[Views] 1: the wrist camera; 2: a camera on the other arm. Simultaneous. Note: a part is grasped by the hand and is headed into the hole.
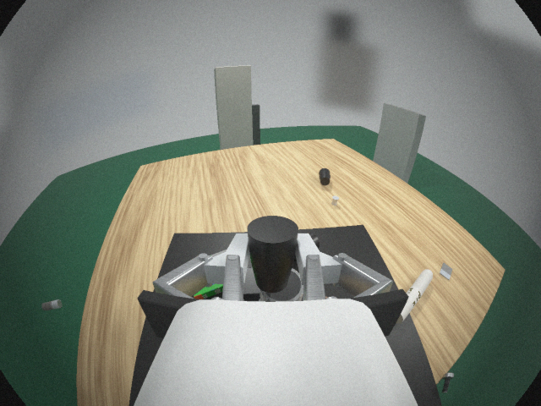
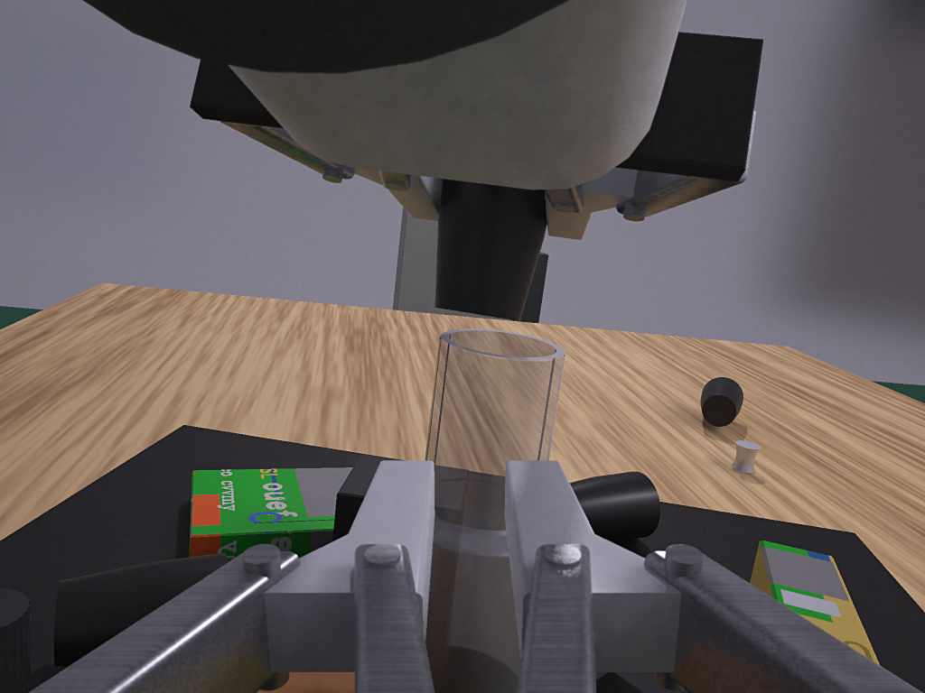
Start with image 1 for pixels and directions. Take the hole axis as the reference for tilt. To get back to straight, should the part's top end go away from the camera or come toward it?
Toward
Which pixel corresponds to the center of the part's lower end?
[271, 280]
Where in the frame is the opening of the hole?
[282, 283]
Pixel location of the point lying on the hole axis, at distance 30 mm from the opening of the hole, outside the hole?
[284, 259]
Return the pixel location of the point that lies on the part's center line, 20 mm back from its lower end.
[272, 259]
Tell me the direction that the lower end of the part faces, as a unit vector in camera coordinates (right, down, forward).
[-0.01, 0.91, 0.42]
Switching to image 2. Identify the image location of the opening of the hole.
[502, 343]
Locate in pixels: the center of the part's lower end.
[477, 314]
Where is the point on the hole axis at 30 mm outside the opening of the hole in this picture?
[518, 229]
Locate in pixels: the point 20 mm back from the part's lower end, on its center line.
[489, 238]
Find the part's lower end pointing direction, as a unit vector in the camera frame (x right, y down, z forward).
[-0.16, 0.99, 0.04]
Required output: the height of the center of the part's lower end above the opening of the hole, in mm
7
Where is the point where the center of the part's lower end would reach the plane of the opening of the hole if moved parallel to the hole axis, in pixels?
[474, 339]
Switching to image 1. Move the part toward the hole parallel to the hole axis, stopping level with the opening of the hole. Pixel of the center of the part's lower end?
[271, 285]
